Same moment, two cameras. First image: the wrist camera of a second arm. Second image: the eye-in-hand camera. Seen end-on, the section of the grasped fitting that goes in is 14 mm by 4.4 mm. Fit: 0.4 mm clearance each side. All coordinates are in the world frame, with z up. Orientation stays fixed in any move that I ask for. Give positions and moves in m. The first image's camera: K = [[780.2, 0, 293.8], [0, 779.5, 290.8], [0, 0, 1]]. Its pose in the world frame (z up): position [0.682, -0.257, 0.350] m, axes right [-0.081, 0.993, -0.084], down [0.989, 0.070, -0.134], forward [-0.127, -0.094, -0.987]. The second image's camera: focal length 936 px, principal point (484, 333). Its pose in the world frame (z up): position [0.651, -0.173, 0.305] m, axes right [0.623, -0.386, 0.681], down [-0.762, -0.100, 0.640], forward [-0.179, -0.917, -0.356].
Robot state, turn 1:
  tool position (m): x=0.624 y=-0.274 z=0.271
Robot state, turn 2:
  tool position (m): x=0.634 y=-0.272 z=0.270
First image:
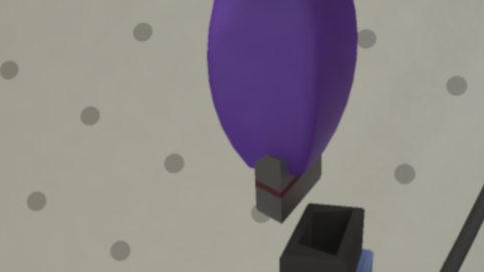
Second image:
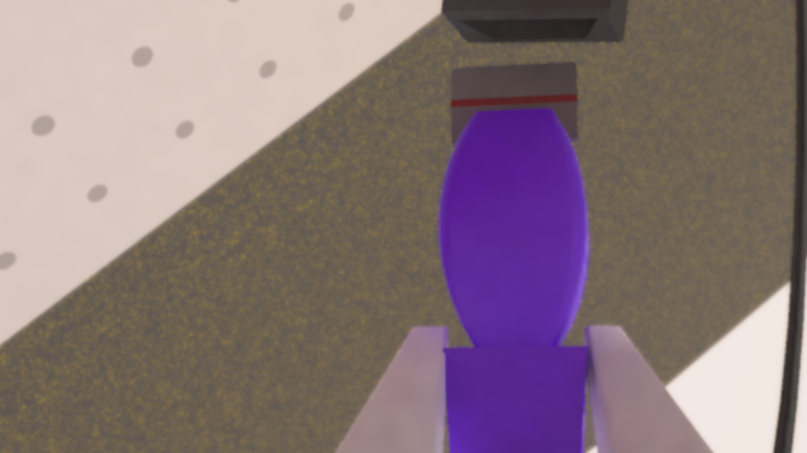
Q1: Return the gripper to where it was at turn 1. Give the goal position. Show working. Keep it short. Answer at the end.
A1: Now at x=0.634 y=-0.272 z=0.270
Move by x=-0.010 y=-0.002 z=0.001
x: 0.634 - 0.010 = 0.624
y: -0.272 - 0.002 = -0.274
z: 0.270 + 0.001 = 0.271
So: x=0.624 y=-0.274 z=0.271
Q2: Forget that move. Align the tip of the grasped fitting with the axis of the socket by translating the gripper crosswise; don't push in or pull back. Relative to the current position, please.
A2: x=0.002 y=0.005 z=0.003
